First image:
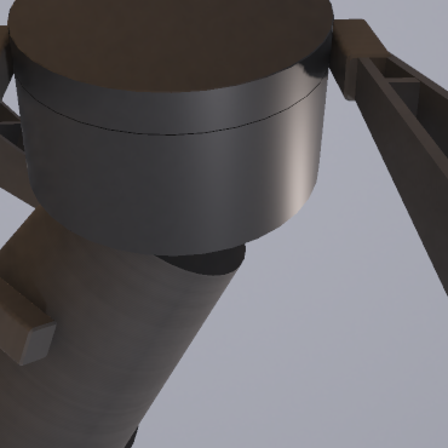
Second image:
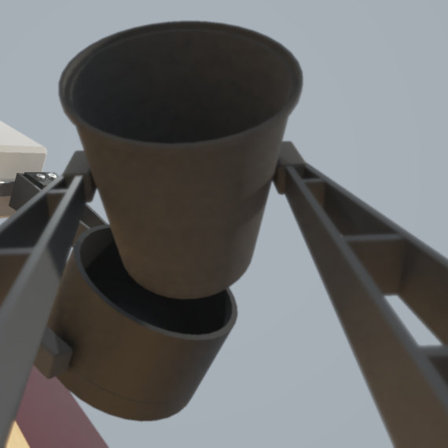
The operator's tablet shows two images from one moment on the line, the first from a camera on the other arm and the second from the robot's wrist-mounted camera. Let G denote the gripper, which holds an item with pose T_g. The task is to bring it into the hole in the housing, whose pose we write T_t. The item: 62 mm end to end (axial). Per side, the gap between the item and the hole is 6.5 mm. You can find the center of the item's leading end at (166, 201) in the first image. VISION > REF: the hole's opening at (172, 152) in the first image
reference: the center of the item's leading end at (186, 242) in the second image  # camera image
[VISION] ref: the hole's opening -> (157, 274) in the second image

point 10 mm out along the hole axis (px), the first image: (173, 190)
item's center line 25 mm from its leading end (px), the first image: (110, 276)
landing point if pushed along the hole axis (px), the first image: (165, 139)
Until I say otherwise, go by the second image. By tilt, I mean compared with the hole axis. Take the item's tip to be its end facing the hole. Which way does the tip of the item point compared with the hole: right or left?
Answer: Right
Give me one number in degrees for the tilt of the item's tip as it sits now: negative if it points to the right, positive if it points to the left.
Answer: -19°
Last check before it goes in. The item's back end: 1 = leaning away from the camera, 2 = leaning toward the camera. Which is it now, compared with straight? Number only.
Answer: 2
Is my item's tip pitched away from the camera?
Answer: Yes.
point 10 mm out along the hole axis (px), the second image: (169, 250)
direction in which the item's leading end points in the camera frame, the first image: [0.53, -0.77, -0.36]
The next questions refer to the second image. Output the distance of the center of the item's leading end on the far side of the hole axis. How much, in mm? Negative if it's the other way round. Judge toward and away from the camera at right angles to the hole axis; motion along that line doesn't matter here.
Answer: -3.6
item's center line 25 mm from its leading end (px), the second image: (184, 185)
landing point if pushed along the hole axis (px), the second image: (165, 284)
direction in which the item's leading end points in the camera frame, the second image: [0.06, 0.76, 0.65]
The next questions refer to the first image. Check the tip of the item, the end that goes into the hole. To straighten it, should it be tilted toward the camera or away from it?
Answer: Toward the camera
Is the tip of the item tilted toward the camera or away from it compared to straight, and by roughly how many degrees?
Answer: Away from the camera, 6°
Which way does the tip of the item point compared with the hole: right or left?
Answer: Right
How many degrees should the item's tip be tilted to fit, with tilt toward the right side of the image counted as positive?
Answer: -33°
